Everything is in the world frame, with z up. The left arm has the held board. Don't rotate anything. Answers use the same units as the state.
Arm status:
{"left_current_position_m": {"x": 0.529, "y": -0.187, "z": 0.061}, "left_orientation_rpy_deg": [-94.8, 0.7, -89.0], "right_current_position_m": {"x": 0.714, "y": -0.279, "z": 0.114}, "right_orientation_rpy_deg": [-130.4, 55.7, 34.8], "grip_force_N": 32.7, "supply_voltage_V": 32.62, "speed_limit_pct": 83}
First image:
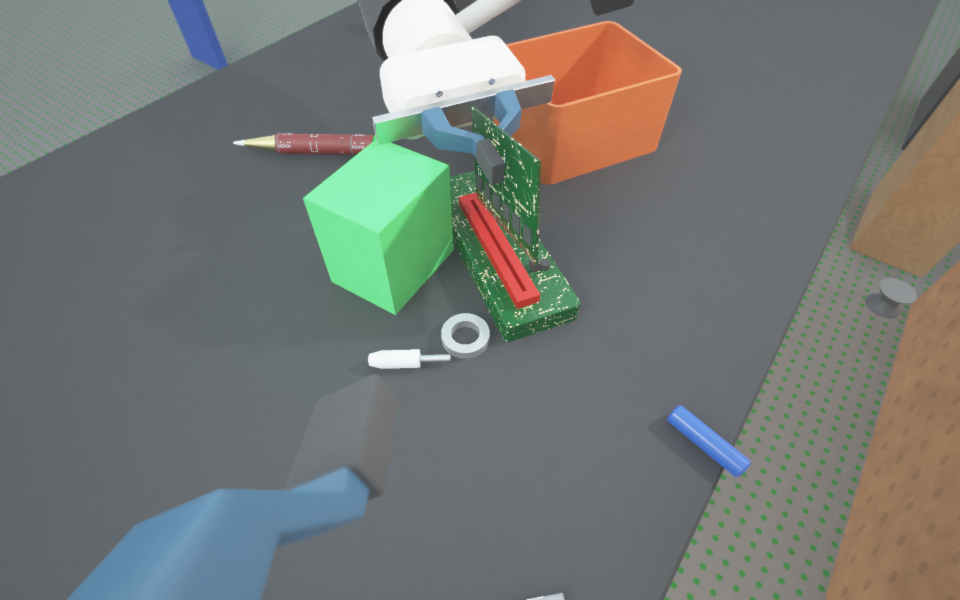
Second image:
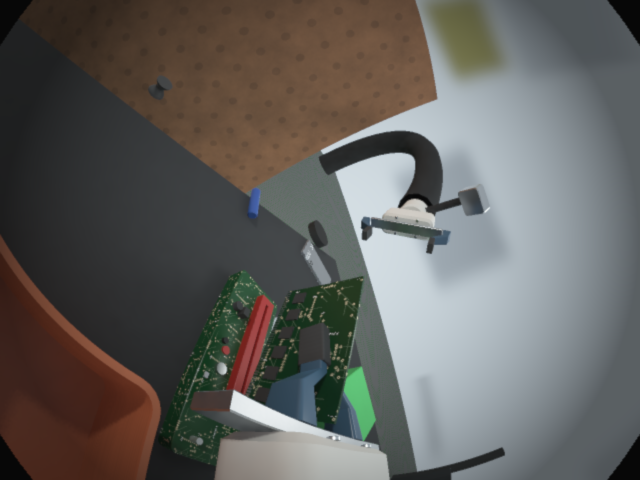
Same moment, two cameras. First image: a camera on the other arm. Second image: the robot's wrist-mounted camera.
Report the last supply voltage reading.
32.62 V
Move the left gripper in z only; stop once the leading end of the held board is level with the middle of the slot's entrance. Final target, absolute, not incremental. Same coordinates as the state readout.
{"x": 0.529, "y": -0.187, "z": 0.047}
